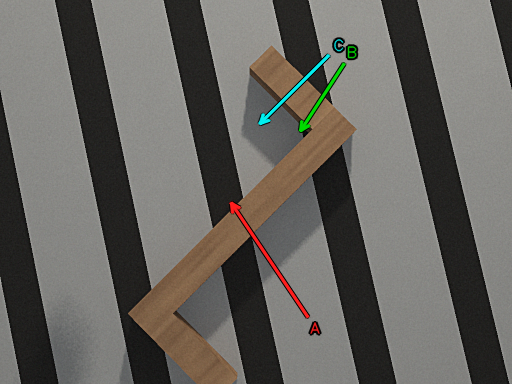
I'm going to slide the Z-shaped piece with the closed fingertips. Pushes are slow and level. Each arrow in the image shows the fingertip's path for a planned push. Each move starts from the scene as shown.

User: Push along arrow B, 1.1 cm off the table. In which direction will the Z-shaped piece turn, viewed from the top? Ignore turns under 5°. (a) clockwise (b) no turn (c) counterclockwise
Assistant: b

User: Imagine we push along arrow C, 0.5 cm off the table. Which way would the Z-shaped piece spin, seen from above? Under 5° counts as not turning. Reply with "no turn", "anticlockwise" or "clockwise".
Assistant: anticlockwise

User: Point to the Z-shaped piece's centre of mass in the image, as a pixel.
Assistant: (243, 221)
